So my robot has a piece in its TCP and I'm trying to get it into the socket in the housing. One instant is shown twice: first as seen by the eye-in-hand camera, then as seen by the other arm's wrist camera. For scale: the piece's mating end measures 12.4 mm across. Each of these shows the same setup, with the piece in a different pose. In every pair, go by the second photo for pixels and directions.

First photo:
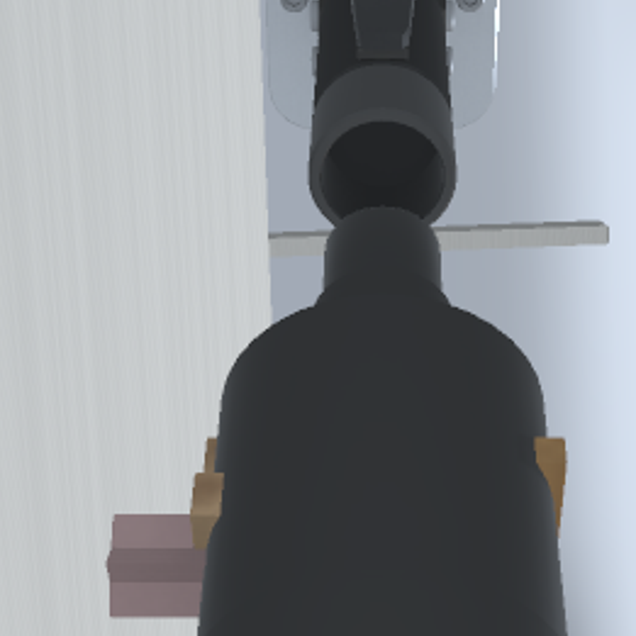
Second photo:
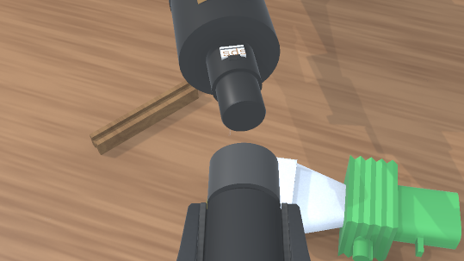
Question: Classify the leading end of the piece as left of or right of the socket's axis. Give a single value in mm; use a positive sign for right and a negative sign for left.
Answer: 0
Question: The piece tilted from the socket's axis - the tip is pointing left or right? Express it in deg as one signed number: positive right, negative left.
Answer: 10
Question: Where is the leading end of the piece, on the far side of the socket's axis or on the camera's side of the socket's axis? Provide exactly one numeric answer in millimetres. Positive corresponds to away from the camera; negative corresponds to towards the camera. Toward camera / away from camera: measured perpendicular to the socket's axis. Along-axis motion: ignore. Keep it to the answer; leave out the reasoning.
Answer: 0
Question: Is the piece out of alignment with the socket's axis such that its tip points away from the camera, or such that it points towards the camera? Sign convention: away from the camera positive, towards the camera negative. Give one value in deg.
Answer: 0

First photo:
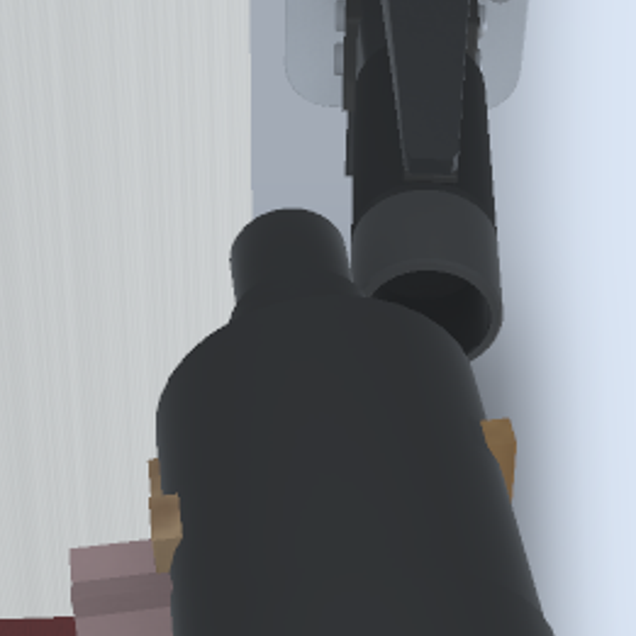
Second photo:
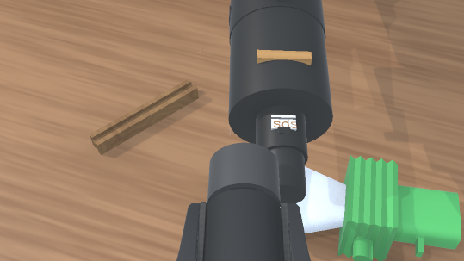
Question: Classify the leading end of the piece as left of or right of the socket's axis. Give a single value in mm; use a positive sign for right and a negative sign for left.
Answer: 10
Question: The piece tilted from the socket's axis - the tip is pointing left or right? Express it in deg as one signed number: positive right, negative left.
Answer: 0
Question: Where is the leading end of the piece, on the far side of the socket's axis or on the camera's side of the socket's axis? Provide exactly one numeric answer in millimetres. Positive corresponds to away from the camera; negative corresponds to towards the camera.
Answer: 16
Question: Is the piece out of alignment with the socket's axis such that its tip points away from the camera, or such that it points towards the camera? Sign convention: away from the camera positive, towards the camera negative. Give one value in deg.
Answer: 9

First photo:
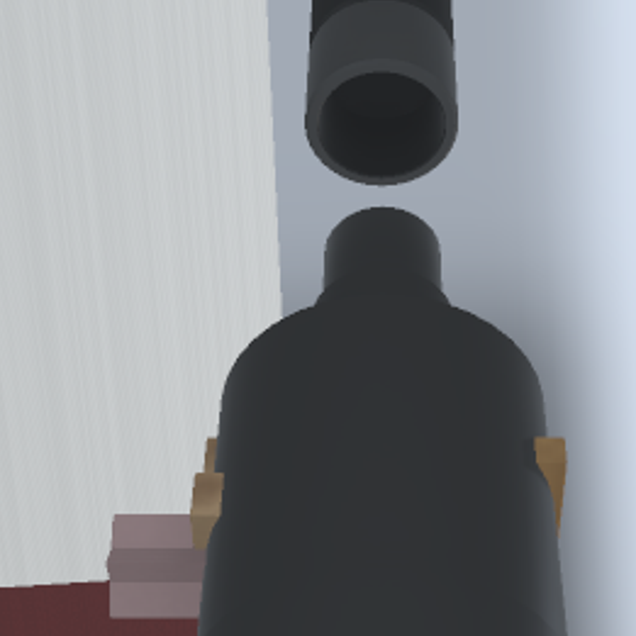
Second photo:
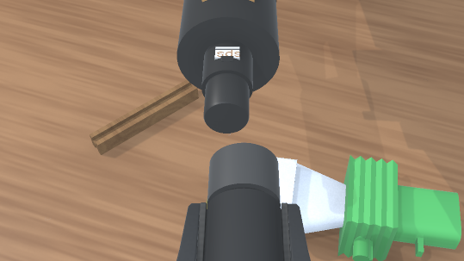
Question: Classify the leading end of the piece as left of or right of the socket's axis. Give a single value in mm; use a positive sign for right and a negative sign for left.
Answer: -5
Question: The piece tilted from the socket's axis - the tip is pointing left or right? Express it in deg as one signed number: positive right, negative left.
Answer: 0
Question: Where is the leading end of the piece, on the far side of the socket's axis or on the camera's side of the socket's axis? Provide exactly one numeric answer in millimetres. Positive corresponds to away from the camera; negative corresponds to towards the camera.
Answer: 0
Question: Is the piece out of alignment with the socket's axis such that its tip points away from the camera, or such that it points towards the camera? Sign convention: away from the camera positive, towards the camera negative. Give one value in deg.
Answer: 0
